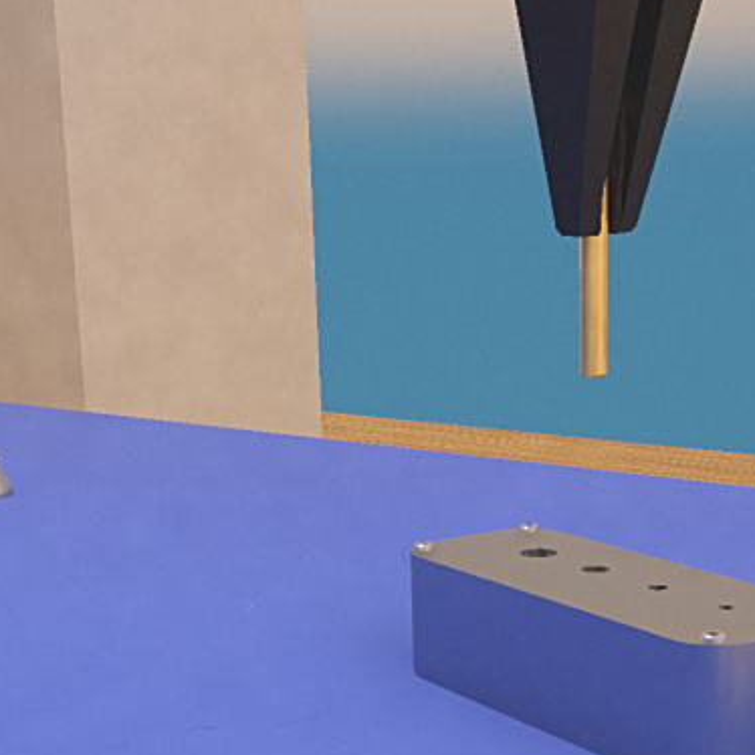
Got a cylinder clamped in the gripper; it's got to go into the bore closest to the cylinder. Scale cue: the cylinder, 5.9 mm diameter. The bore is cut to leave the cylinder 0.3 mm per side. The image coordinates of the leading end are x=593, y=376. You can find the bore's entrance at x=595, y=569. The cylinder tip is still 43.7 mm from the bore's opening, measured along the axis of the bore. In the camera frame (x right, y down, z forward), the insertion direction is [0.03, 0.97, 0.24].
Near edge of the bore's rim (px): x=595, y=572
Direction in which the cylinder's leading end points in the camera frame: [0.03, 0.97, 0.24]
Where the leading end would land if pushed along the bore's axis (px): x=594, y=569
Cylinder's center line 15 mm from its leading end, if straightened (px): x=593, y=307
